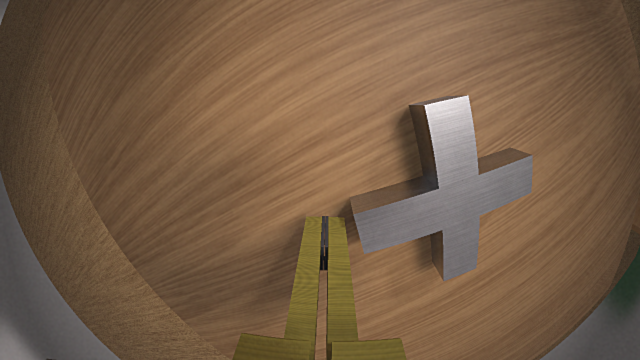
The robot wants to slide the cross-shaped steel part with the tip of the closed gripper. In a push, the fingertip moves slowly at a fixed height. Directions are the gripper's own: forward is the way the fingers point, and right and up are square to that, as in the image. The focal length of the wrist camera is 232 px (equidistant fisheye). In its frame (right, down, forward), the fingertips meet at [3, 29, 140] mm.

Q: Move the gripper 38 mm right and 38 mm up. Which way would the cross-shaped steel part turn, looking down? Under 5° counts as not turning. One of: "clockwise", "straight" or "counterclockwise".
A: clockwise

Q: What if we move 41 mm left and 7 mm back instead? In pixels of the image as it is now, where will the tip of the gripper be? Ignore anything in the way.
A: [257, 229]

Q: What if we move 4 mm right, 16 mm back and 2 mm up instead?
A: [332, 238]
